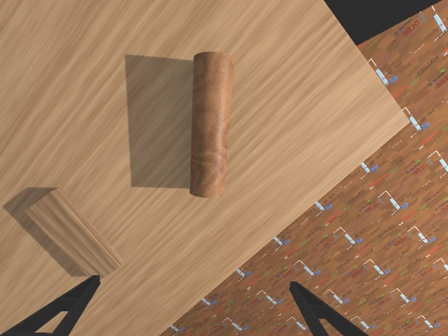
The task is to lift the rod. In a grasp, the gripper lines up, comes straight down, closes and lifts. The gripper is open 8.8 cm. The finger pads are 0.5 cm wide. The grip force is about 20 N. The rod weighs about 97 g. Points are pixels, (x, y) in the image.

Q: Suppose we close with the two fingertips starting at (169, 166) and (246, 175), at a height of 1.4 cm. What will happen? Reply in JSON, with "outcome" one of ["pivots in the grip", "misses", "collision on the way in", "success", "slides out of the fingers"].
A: {"outcome": "success"}
